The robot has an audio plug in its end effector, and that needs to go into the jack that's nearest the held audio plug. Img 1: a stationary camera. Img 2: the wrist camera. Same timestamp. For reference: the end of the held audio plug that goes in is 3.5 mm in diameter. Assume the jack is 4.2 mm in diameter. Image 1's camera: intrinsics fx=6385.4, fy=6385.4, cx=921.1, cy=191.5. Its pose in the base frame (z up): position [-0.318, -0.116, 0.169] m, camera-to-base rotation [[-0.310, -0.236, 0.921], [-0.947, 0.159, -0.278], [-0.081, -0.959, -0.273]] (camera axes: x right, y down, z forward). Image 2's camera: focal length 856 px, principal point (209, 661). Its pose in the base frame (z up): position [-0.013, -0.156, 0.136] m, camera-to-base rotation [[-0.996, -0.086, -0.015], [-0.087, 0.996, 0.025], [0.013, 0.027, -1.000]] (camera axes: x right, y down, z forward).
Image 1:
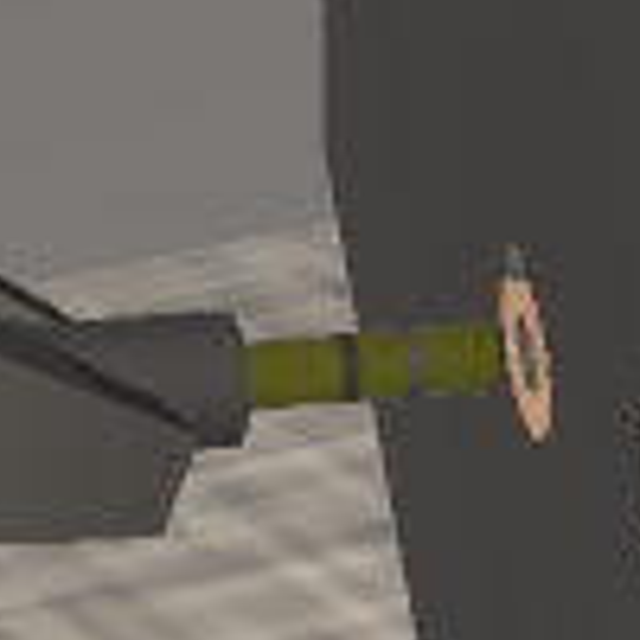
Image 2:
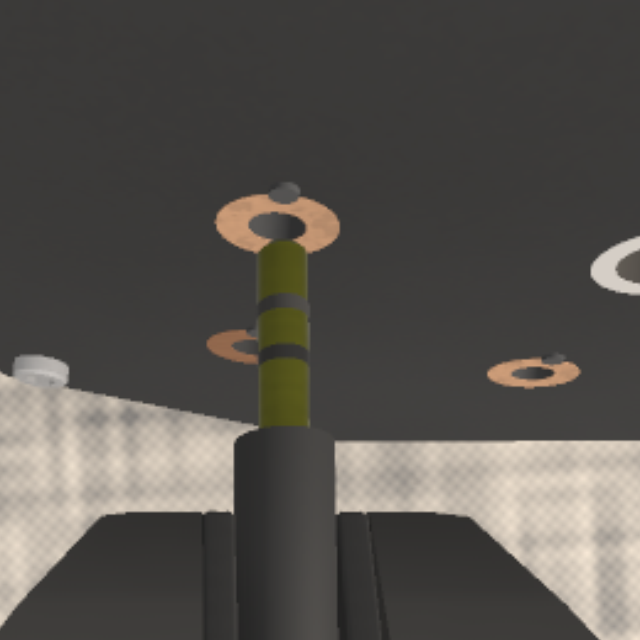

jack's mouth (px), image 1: (526, 354)
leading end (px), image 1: (497, 355)
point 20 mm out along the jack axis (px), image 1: (139, 420)
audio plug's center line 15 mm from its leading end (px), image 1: (211, 379)
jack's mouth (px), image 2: (277, 226)
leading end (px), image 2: (282, 248)
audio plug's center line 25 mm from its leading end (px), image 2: (285, 602)
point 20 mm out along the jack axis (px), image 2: (252, 511)
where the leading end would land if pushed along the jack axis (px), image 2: (284, 224)
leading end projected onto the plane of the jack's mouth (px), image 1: (528, 350)
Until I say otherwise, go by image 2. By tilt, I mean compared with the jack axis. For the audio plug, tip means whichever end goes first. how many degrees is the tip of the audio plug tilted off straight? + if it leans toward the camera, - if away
-6.3°
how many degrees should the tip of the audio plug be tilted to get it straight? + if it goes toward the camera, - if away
+6.3°
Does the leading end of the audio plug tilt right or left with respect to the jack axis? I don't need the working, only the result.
left
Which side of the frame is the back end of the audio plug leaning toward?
Right
